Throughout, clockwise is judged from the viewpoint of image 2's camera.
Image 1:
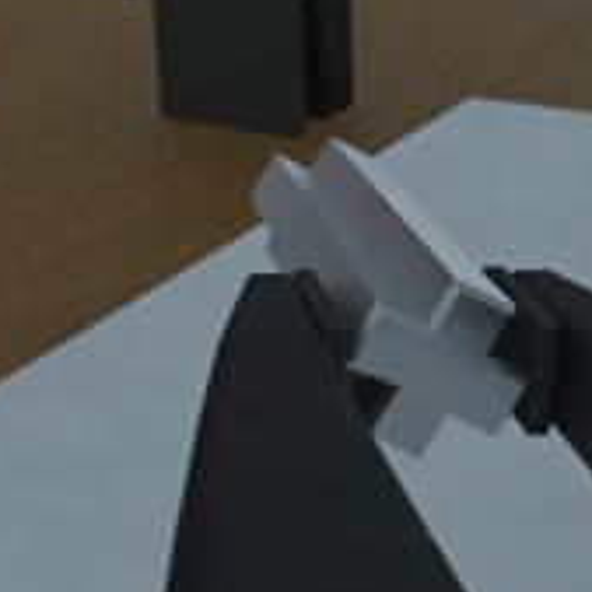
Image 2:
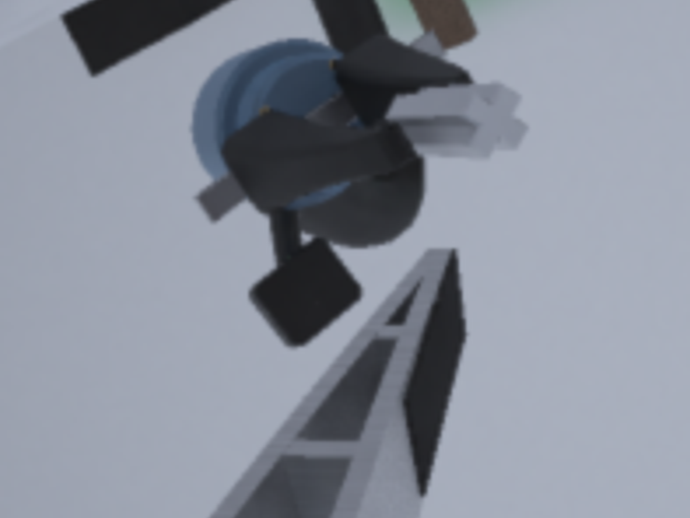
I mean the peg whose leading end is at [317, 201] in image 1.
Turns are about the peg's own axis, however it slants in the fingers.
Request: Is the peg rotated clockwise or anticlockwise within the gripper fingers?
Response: anticlockwise
